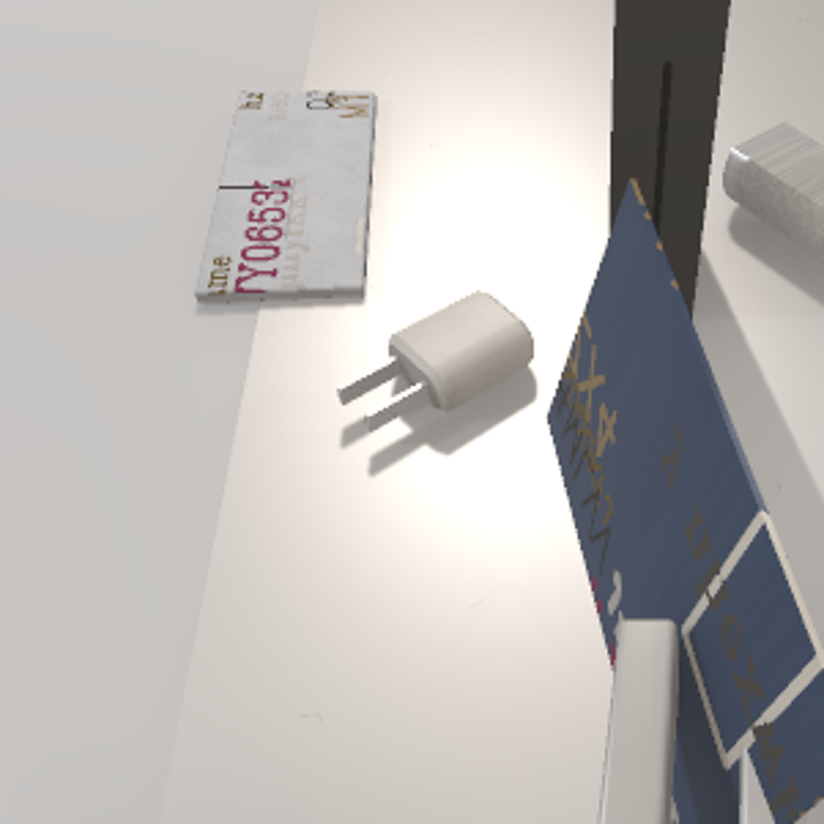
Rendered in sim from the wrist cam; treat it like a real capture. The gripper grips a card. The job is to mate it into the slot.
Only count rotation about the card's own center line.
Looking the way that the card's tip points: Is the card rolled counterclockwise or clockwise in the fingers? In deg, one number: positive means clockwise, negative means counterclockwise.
22
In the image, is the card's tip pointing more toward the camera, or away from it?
away
